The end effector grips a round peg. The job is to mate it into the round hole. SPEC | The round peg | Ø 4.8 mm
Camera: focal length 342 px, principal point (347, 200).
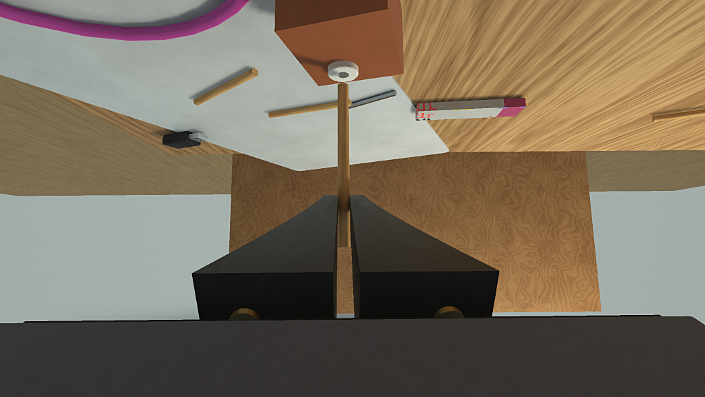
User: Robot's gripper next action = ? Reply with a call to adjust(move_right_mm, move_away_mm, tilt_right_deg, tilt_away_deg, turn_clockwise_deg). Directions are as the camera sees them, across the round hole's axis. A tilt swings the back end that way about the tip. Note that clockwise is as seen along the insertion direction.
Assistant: adjust(0.0, -0.1, 0, 0, 0)
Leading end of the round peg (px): (343, 85)
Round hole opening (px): (343, 75)
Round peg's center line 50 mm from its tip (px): (343, 201)
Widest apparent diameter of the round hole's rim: 12 px
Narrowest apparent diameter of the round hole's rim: 6 px
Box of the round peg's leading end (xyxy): [337, 83, 348, 88]
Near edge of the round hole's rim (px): (343, 72)
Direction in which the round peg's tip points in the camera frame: [-0.01, -0.99, 0.13]
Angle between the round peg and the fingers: 63°
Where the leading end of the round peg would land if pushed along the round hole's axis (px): (343, 75)
